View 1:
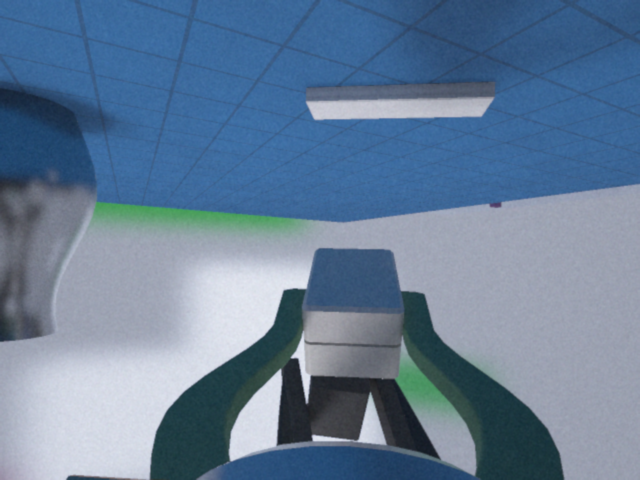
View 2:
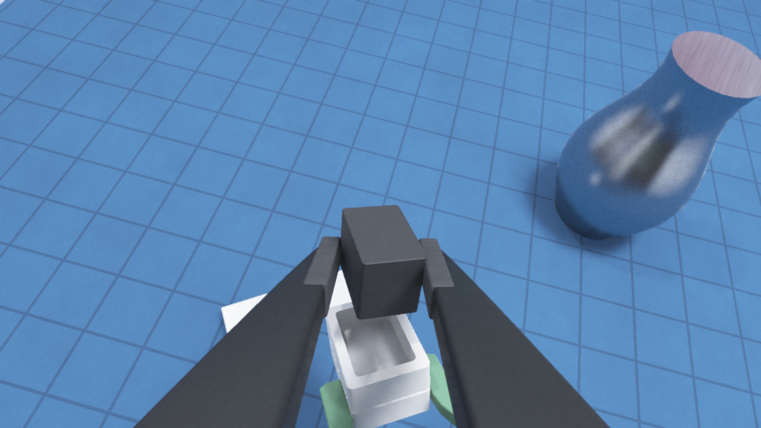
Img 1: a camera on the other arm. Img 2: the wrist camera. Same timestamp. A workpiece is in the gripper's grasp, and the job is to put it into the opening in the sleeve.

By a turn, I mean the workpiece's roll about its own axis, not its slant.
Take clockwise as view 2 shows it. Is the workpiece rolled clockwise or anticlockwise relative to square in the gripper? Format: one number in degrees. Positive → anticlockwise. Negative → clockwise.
16.0
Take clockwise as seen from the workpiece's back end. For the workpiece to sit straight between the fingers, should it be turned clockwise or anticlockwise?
clockwise
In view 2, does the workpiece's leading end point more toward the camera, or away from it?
away
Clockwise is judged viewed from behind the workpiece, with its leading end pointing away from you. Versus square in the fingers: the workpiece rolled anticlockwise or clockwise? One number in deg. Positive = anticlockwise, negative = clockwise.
16.0
